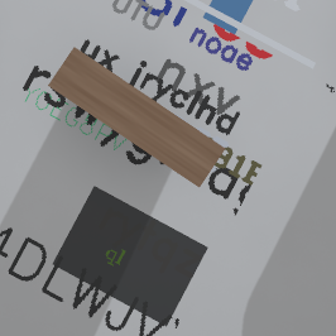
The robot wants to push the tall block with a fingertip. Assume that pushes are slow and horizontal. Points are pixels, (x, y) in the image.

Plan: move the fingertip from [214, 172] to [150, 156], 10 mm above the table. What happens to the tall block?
It slides, and turns clockwise by about 20° (seen from above).

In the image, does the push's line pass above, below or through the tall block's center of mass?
Below it

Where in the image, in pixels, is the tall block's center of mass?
[131, 116]

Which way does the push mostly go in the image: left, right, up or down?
left
